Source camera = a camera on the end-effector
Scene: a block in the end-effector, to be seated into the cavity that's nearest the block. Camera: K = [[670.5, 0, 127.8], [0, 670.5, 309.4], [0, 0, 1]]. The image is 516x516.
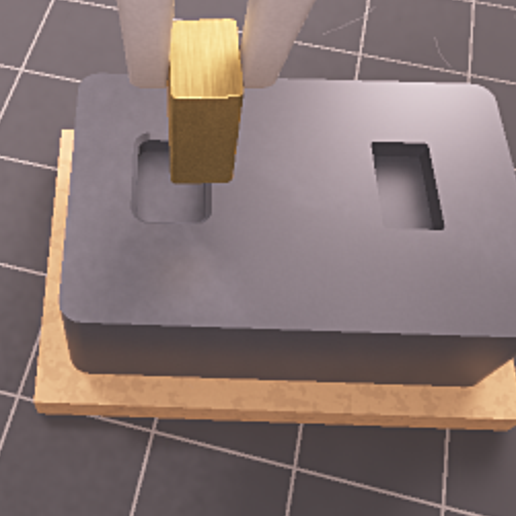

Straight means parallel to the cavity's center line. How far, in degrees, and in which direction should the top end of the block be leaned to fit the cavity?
3° to the right

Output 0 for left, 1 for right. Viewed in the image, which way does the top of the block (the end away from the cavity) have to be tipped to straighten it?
1

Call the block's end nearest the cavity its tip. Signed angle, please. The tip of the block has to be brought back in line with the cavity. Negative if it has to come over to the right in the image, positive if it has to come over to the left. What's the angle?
3°

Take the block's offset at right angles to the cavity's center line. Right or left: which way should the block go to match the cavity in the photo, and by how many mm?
Left, 4.9 mm

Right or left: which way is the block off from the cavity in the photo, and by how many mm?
Right, 4.9 mm

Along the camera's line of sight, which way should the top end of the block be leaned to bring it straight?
Toward the camera

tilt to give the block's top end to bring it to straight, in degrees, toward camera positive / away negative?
+2°

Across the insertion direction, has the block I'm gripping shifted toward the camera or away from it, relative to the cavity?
It has shifted toward the camera.

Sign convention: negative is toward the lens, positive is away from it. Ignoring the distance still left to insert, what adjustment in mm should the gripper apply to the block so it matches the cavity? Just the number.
1.6

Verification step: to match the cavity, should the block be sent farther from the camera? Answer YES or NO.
YES
